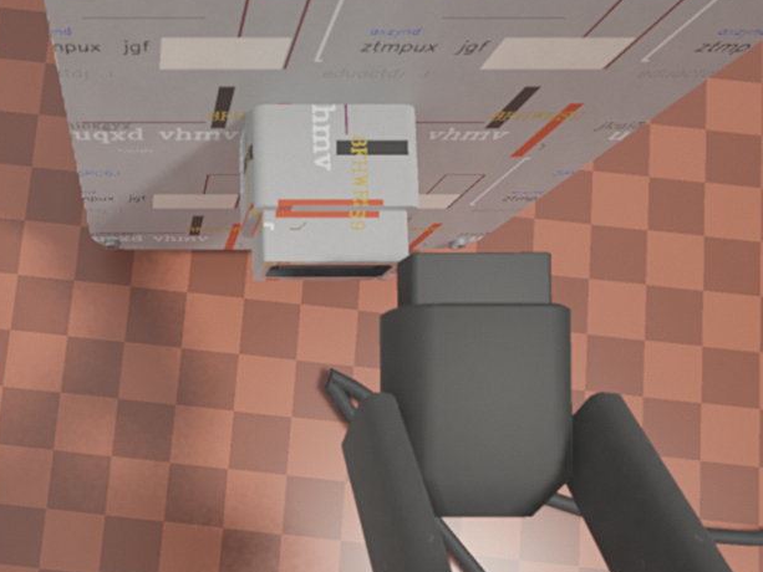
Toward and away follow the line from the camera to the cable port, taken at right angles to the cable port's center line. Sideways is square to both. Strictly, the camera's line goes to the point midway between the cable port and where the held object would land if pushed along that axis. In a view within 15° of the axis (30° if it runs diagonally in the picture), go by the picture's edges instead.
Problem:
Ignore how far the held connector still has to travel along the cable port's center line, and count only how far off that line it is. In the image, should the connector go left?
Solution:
Yes
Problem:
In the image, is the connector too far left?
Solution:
No
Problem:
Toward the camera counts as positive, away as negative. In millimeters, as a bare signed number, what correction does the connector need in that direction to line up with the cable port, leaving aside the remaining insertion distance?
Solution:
-8.9
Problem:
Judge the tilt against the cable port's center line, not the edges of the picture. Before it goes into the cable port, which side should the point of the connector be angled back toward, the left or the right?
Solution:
It should be angled back toward the left.
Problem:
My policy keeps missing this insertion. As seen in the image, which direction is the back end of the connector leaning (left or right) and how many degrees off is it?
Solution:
Left, 2 degrees
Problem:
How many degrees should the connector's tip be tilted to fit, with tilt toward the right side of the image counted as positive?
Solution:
-2°
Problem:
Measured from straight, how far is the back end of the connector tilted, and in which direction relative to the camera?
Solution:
5°, away from the camera
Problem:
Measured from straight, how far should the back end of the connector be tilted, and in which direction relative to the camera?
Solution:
5°, toward the camera
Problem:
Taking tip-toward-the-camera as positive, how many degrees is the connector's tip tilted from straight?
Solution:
5 degrees
